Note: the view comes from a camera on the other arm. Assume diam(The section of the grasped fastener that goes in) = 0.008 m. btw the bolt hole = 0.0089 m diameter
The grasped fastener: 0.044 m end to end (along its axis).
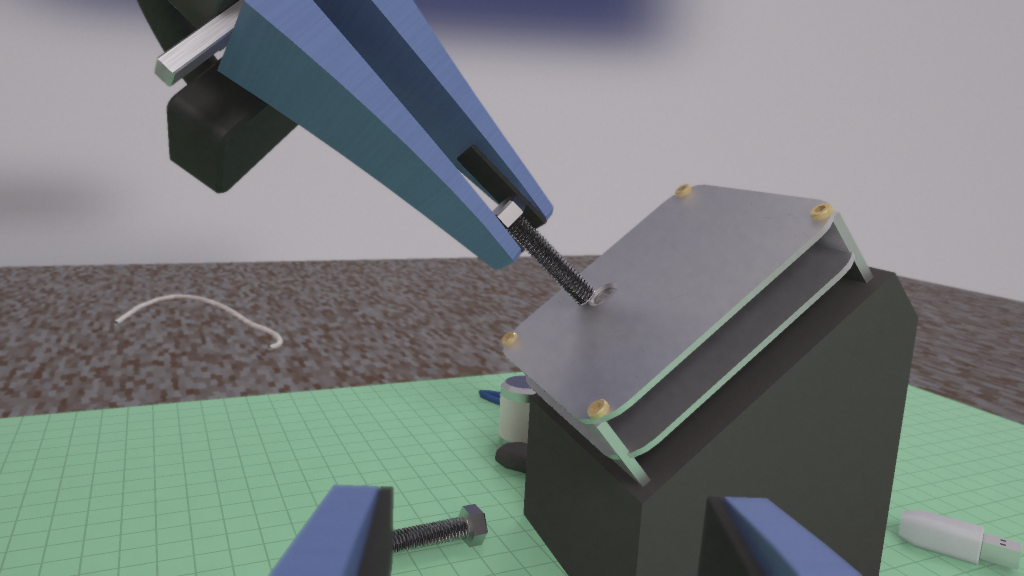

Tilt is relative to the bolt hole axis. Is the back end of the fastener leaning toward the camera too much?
No

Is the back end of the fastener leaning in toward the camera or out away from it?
away

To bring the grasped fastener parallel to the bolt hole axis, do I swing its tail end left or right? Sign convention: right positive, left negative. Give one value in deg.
8.3

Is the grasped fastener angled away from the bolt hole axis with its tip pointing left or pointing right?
right

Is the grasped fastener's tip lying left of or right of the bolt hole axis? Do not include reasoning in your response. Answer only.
left

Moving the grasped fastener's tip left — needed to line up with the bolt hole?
no

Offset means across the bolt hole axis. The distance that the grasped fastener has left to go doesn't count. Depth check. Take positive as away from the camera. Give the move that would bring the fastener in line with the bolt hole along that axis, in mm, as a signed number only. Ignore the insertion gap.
-2.7

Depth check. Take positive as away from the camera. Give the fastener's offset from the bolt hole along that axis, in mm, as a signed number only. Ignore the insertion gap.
+2.7

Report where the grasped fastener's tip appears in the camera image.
(587, 298)

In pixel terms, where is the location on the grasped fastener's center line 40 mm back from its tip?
(506, 215)

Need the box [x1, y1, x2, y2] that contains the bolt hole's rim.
[591, 285, 614, 302]

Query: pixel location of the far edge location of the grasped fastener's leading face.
(585, 295)

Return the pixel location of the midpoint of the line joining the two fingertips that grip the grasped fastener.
(527, 241)

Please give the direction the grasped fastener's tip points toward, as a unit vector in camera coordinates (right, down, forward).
[0.69, 0.69, 0.22]

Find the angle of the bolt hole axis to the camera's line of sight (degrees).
64.8°

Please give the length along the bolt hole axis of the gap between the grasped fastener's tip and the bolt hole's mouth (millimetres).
0.8 mm

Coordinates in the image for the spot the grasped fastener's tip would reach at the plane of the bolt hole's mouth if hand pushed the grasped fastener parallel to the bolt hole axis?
(588, 299)
